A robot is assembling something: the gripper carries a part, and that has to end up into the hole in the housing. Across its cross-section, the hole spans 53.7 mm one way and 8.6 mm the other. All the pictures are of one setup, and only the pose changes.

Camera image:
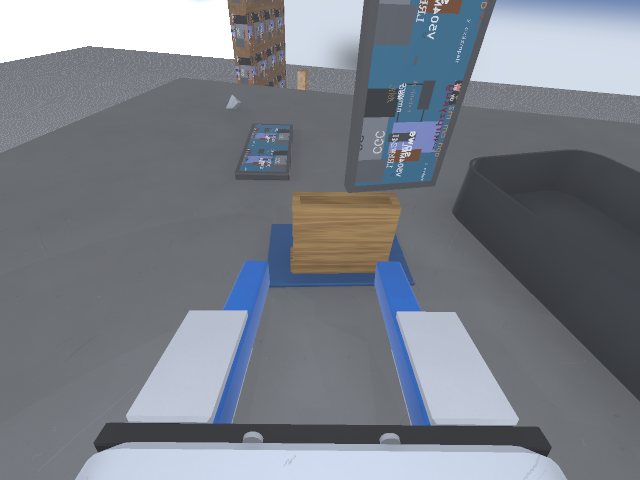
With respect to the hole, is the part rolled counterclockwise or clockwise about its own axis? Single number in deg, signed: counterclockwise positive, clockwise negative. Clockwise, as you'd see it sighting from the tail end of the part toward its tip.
8.0

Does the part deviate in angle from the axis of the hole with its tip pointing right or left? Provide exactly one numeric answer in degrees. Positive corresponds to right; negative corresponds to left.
0.0

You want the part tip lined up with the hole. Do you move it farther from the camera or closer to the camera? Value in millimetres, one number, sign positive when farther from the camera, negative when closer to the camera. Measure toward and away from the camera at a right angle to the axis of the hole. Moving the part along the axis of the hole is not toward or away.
-6.3
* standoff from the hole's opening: 8.5 mm

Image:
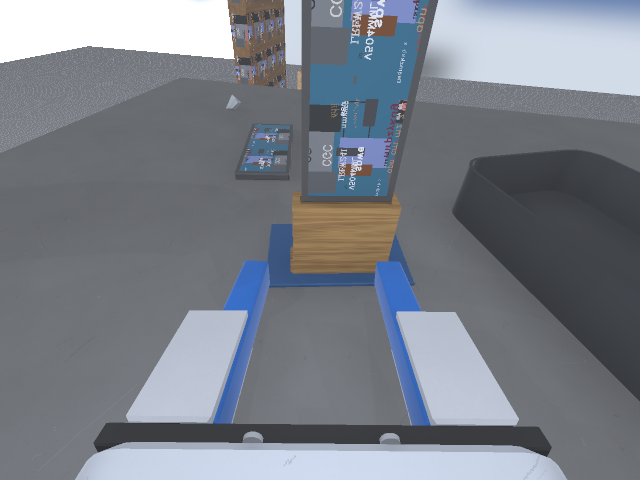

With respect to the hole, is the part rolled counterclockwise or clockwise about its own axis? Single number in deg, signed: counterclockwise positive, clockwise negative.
0.0

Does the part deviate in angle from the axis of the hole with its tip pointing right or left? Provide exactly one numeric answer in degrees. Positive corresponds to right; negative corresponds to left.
0.0

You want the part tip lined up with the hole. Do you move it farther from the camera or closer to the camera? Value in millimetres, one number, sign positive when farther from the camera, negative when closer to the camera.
0.0
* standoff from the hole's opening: 0.1 mm

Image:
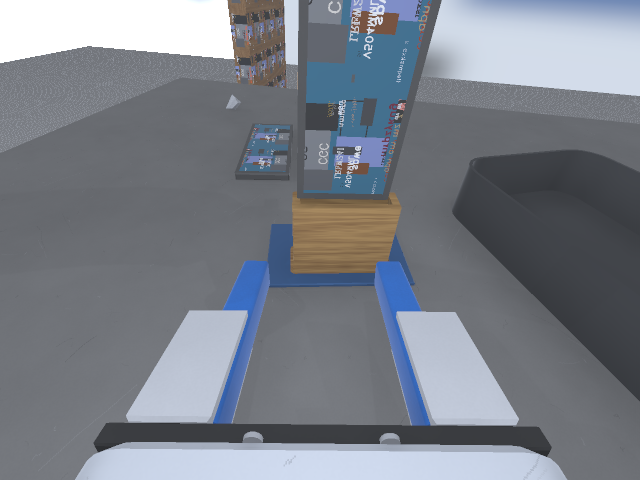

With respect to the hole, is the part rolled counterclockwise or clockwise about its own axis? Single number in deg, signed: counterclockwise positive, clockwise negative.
0.0

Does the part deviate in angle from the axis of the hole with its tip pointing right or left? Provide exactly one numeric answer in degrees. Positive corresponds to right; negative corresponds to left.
-1.6
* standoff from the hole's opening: 2.1 mm

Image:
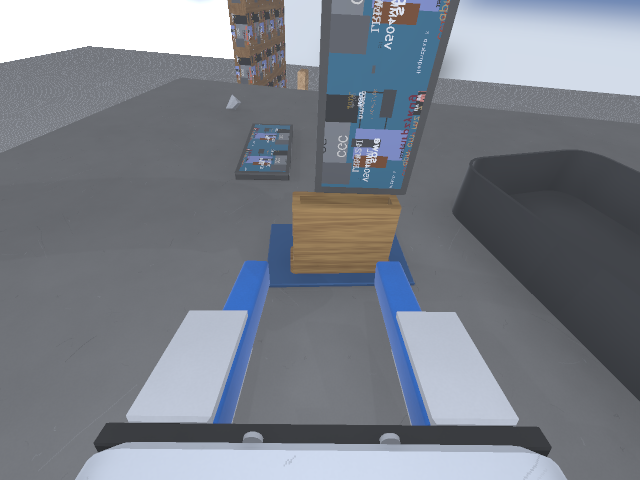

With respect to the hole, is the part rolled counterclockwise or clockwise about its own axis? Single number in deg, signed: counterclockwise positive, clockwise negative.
-2.3

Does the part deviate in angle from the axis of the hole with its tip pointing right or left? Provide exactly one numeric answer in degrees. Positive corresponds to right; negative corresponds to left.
-0.5

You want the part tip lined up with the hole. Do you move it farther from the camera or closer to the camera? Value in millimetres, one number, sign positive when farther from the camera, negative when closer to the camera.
-3.6
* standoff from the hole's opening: 4.6 mm

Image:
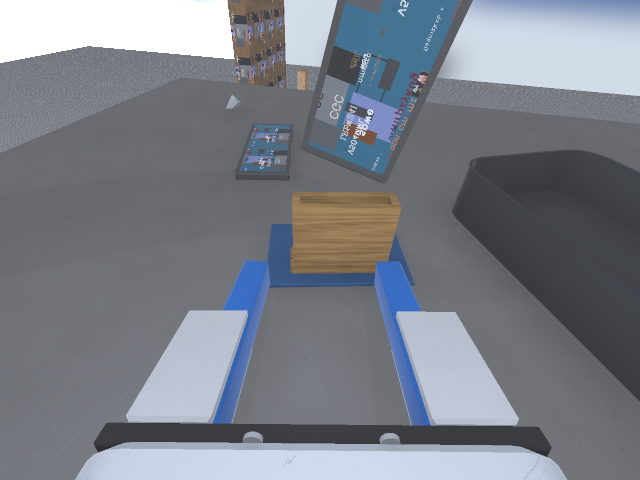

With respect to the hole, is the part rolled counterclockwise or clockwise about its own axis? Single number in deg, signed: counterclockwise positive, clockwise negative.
-21.8

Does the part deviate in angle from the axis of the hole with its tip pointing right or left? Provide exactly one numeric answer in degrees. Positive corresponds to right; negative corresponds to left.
-13.2

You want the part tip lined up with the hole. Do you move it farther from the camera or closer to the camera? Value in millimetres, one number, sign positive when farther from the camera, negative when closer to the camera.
-9.2
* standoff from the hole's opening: 17.3 mm

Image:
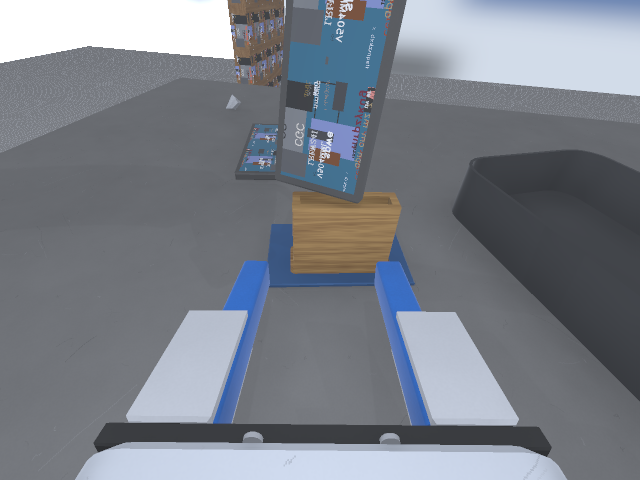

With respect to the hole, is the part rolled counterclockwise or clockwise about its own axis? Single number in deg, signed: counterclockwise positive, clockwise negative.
-27.4

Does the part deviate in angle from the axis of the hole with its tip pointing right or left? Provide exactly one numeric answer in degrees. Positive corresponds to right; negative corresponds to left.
-4.7
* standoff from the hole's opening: 5.1 mm

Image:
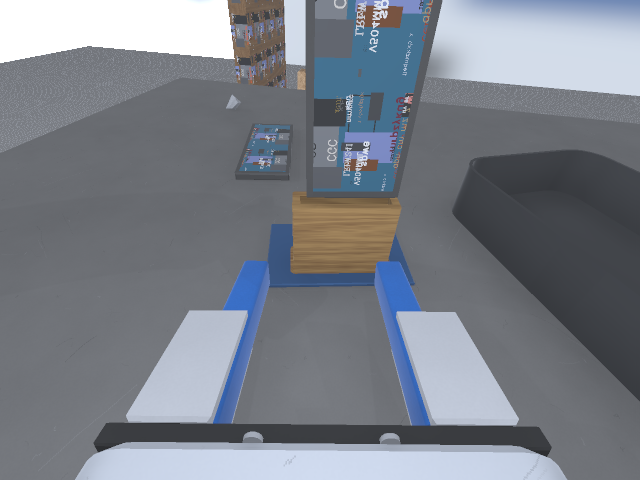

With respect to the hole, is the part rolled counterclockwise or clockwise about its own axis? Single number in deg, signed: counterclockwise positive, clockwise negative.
-1.1

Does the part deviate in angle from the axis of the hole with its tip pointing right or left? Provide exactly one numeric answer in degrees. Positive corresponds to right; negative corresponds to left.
0.9

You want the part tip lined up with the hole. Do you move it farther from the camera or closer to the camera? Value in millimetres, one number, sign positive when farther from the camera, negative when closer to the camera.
-0.6
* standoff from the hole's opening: 3.1 mm

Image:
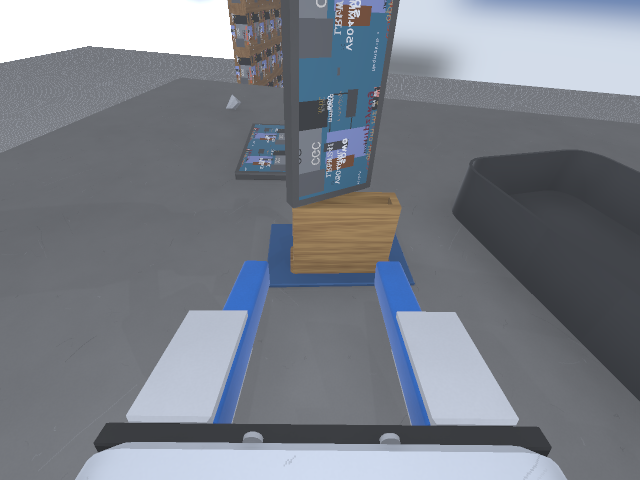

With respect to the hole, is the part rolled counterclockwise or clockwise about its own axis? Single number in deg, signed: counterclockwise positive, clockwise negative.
27.9

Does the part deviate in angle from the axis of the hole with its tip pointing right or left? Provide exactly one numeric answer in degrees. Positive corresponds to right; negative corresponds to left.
0.2

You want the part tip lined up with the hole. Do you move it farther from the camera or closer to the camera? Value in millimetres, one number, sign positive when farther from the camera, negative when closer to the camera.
1.2
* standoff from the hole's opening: 2.6 mm
